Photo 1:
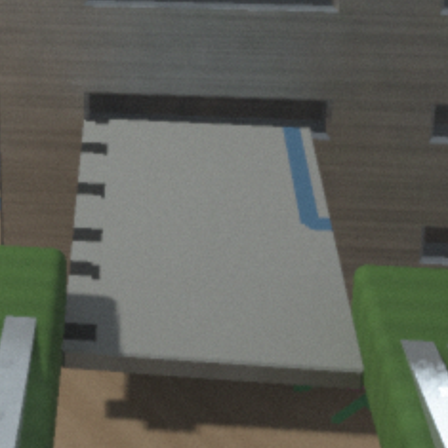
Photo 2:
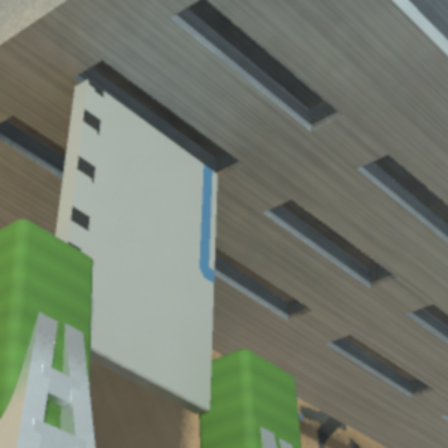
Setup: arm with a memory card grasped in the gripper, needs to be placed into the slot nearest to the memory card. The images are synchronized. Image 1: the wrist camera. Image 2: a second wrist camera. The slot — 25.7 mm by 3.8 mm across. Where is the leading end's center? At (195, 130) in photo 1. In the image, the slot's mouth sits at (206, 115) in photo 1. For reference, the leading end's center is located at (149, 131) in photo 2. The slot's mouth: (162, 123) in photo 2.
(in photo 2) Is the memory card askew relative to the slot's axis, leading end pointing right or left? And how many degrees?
right, 3 deg
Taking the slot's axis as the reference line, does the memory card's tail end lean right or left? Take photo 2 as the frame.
left
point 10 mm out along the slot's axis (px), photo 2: (162, 189)
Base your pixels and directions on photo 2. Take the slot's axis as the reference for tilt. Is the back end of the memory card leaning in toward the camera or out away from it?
away
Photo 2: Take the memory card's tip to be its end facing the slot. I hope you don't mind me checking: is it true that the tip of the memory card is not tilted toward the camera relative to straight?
No
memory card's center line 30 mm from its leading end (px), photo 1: (209, 350)
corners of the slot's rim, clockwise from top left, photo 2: (78, 78), (102, 63), (239, 164), (216, 176)
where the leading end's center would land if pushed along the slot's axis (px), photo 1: (194, 122)
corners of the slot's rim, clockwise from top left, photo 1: (88, 95), (328, 103), (326, 135), (88, 126)
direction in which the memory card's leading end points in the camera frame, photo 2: [0.08, -0.81, 0.59]
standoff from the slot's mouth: 1.5 mm
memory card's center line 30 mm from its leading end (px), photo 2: (131, 358)
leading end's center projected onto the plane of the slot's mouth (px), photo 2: (149, 121)
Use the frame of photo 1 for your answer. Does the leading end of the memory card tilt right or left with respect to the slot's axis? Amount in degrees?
right, 1 deg
